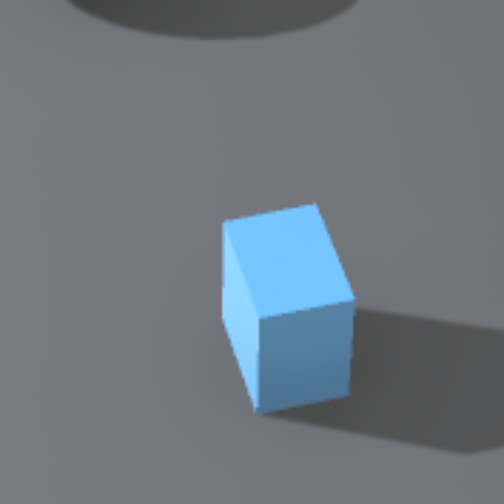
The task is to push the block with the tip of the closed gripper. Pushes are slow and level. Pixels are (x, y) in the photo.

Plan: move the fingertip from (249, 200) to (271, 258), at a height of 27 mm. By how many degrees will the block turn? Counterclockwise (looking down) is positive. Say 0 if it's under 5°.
0
